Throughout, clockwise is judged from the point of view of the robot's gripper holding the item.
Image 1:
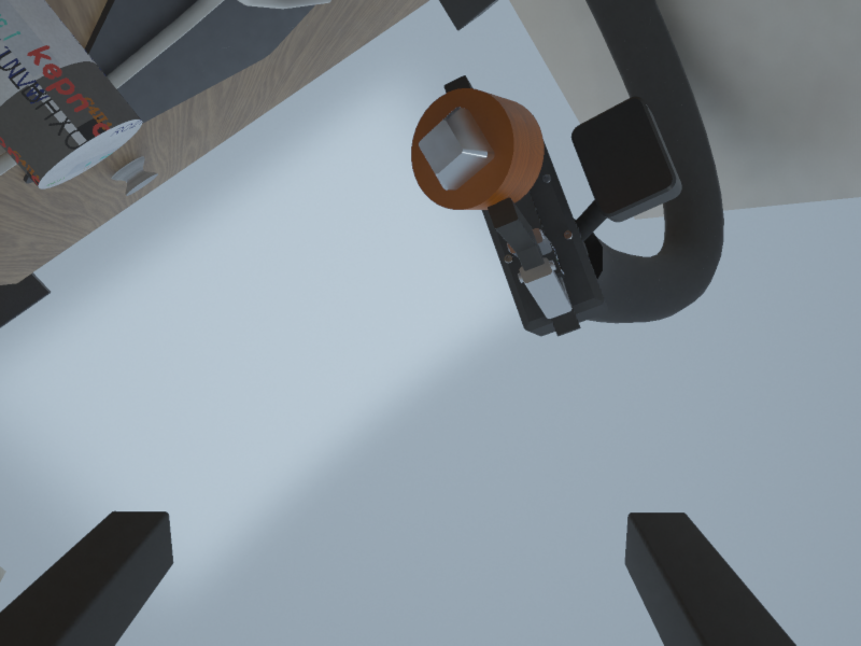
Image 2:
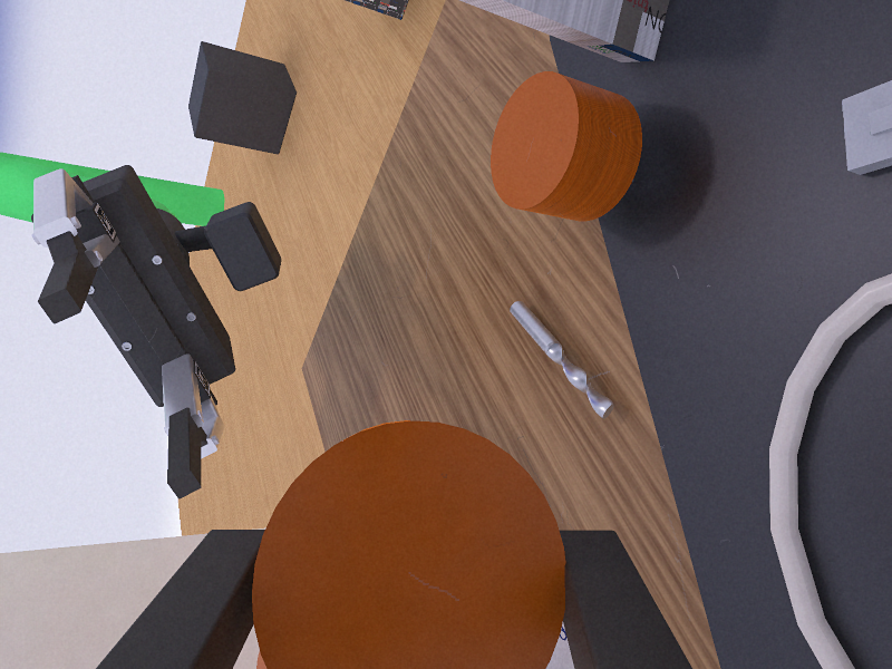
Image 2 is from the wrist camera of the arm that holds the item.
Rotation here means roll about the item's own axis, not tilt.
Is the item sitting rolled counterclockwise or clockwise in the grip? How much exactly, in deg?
8° clockwise
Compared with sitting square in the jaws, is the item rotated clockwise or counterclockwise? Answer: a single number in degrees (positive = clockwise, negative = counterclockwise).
+8
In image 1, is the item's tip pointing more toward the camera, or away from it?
Toward
